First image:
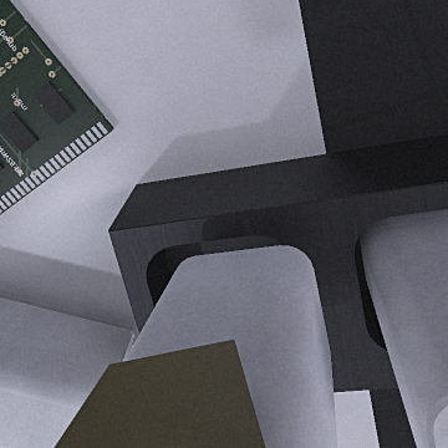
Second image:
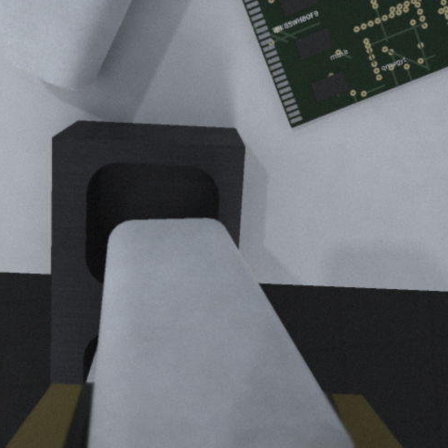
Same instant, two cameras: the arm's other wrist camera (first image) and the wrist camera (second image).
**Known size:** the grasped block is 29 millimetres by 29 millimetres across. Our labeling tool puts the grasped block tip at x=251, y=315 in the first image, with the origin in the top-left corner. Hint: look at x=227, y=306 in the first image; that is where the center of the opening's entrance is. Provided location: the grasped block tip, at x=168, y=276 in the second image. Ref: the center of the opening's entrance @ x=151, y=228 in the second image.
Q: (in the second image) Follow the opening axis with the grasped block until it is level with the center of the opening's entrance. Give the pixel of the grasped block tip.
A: x=170, y=254
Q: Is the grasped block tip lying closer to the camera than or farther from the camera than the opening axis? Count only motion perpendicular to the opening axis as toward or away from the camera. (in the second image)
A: Farther
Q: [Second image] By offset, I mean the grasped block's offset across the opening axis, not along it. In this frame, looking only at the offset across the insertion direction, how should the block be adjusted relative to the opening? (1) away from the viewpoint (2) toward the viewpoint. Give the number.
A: 2
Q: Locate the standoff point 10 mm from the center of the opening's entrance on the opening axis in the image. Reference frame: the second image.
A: x=147, y=245
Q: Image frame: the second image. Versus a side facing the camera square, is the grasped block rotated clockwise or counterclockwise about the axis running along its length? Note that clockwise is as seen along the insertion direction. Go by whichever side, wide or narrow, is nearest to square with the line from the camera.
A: Clockwise
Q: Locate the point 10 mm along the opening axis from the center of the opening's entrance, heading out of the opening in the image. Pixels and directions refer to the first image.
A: x=223, y=337
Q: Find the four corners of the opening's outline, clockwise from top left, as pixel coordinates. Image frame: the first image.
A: x=137, y=250, x=289, y=230, x=315, y=362, x=173, y=374
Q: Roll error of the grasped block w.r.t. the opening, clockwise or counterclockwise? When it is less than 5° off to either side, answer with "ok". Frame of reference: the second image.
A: ok
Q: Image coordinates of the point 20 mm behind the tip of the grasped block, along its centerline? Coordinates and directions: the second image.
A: x=178, y=326
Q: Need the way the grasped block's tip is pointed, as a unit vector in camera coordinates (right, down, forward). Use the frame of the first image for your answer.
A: [0.21, -0.14, 0.97]
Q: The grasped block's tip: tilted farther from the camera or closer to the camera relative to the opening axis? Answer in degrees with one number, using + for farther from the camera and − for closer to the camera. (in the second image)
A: 3
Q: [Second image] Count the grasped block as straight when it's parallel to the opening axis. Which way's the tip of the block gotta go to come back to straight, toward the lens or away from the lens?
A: Toward
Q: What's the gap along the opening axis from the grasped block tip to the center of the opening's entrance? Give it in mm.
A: 10.9 mm
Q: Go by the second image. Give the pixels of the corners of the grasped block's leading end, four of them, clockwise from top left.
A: x=111, y=222, x=225, y=219, x=221, y=326, x=109, y=333
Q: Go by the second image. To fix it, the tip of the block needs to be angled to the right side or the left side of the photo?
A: It needs to be angled to the right side.
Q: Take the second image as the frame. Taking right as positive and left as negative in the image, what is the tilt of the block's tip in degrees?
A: -8°
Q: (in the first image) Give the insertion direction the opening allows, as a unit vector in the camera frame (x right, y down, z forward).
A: [0.14, -0.28, 0.95]
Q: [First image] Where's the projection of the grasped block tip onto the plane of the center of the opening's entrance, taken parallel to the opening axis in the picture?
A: x=253, y=283
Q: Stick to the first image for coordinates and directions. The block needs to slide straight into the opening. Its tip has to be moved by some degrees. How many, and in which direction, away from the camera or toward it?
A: 8 degrees, toward the camera.
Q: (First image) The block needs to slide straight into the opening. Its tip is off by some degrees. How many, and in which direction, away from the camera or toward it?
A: 8 degrees, away from the camera.
